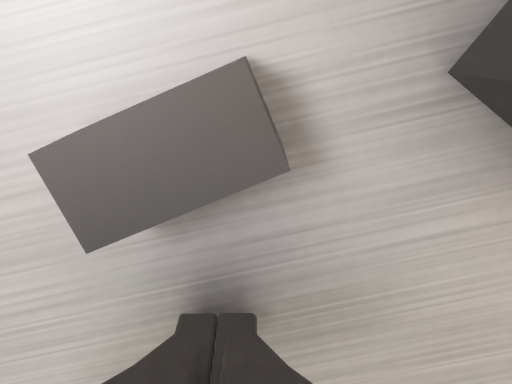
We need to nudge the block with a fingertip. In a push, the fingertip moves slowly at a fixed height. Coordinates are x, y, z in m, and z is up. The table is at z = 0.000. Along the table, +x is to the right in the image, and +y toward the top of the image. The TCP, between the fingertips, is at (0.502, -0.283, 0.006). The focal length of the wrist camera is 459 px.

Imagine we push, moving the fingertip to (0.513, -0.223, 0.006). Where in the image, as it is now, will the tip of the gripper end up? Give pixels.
(261, 122)

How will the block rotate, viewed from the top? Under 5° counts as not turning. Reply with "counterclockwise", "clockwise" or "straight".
counterclockwise

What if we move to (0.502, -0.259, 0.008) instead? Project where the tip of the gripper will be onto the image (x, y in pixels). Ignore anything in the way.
(215, 260)

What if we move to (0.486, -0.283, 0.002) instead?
(165, 328)
